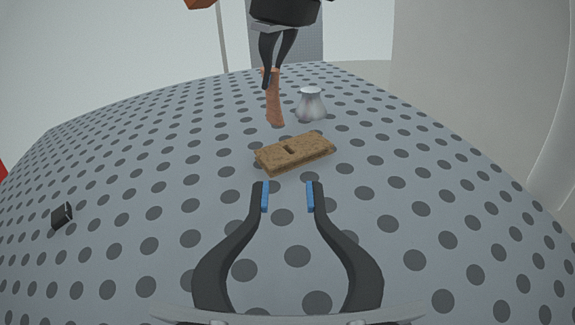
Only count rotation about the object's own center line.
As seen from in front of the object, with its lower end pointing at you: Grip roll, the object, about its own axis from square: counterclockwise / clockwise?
counterclockwise
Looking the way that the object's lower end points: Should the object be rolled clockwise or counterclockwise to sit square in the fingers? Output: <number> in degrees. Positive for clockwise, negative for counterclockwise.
-29
